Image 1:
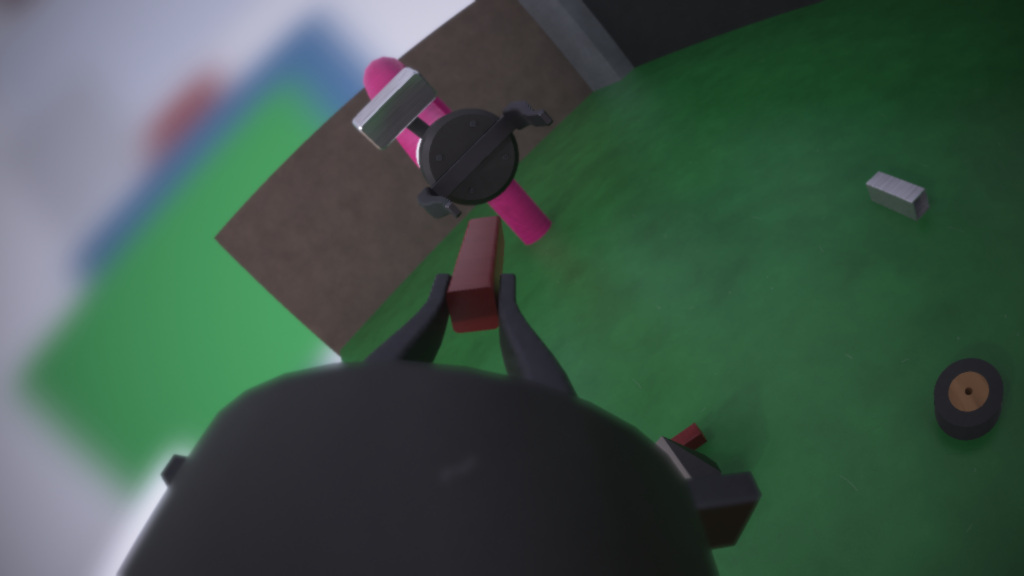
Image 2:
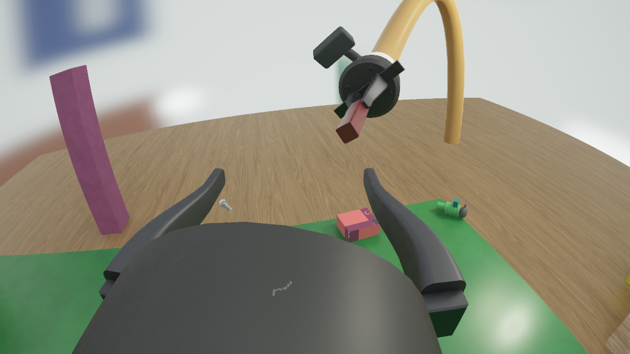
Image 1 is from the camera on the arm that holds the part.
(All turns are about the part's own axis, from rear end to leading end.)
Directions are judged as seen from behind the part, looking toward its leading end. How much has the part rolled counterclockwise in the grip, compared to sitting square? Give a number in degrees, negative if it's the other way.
+8
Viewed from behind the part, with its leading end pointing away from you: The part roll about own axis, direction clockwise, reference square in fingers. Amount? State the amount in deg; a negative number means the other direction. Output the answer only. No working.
-8
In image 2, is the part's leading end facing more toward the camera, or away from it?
toward
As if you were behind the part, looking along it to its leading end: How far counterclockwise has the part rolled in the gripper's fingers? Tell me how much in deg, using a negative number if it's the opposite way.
+8
